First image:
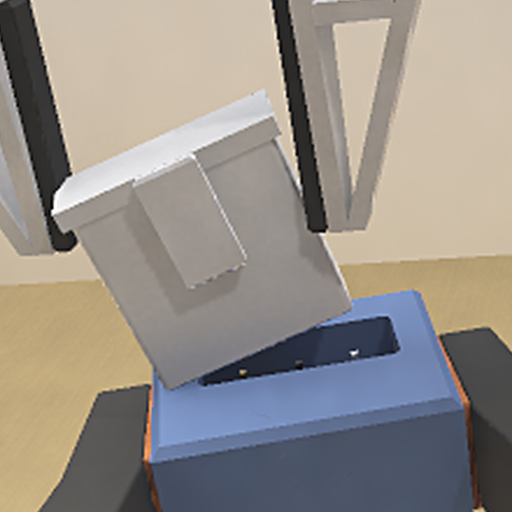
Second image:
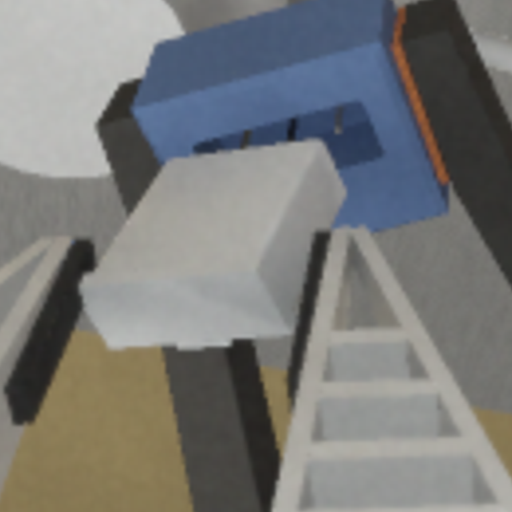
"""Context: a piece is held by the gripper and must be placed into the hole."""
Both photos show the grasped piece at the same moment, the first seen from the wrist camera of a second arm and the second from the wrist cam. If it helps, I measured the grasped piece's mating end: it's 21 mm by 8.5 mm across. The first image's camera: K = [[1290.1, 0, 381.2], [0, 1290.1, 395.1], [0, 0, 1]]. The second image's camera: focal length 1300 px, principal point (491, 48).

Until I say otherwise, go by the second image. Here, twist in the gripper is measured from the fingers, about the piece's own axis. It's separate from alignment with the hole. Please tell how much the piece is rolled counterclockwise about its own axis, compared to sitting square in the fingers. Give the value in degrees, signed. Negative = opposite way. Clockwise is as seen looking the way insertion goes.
+17
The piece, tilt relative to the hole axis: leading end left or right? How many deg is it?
14° right
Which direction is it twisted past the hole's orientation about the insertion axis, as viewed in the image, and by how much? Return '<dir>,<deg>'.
counterclockwise,2
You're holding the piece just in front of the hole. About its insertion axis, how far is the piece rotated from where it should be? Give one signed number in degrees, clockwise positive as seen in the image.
-2°
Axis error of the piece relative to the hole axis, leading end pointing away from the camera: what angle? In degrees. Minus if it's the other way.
-7
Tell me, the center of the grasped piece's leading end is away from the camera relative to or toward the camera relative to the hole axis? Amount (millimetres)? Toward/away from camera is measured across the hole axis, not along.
2.2 mm away
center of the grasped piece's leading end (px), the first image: (256, 334)
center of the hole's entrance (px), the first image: (296, 349)
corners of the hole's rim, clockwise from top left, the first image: (196, 347), (389, 314), (401, 352), (197, 387)
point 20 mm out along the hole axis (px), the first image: (266, 172)
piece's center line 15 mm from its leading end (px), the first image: (192, 211)
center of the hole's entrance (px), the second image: (288, 151)
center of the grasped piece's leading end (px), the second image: (256, 176)
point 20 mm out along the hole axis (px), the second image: (269, 263)
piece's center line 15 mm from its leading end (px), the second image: (205, 265)
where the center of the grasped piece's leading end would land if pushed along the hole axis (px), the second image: (259, 161)
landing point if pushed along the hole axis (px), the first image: (261, 357)
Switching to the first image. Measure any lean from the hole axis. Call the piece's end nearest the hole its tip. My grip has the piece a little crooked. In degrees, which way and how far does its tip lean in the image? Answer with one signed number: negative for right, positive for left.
-15°
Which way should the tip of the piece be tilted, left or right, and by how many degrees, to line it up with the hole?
Left, 15 degrees
